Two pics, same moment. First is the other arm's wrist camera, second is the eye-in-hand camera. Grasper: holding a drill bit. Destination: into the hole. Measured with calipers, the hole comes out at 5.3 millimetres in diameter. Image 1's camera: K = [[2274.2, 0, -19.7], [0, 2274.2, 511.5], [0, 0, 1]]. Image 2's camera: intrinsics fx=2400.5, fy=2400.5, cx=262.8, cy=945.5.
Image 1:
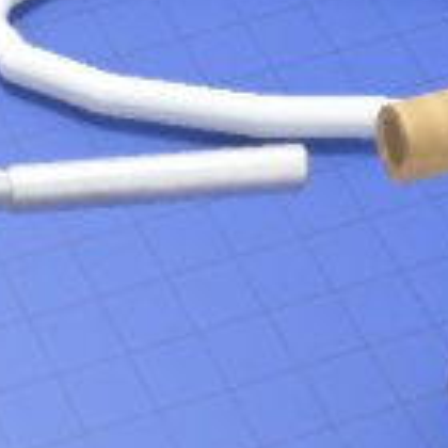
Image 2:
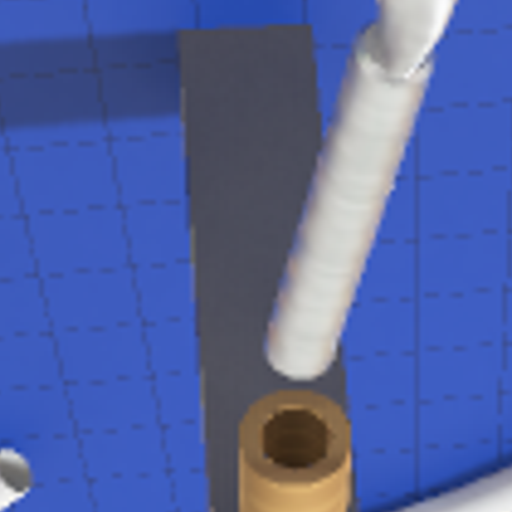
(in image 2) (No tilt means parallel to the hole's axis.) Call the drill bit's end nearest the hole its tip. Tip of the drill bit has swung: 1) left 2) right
1

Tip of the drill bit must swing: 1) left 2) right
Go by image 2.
2
